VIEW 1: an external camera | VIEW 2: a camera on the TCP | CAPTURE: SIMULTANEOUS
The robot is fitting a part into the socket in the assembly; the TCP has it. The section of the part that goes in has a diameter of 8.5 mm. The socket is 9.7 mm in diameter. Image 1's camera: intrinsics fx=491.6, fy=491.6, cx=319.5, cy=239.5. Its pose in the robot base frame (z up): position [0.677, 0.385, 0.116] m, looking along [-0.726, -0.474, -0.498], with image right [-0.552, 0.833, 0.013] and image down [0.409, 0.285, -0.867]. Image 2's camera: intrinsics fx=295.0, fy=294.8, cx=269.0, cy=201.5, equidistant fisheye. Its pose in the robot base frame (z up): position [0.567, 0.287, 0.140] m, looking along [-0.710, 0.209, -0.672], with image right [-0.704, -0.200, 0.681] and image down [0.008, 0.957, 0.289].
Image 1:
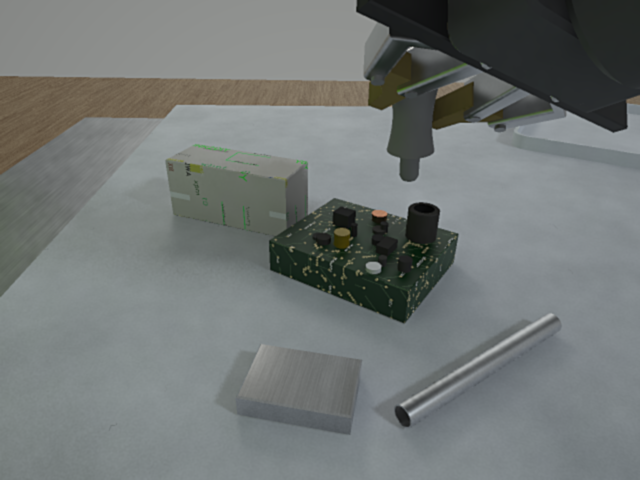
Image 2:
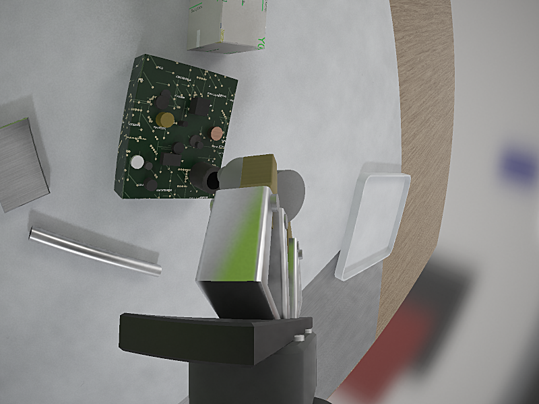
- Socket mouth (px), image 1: (424, 208)
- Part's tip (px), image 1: (408, 178)
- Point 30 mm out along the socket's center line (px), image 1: (432, 145)
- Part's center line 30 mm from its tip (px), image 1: (412, 111)
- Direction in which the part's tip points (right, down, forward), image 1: [0.04, 0.84, 0.54]
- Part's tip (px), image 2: (223, 174)
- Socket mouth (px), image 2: (214, 180)
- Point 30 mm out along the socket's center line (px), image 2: (251, 196)
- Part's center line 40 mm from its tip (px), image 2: (281, 196)
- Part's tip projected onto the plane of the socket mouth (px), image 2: (205, 167)
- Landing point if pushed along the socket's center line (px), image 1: (405, 210)
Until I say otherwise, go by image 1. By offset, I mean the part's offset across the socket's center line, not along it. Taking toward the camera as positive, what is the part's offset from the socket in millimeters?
4.0 mm
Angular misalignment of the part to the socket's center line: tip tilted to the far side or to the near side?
Far side
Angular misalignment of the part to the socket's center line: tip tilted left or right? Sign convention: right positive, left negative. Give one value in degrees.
3
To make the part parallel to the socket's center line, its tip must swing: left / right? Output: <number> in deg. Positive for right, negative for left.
-3
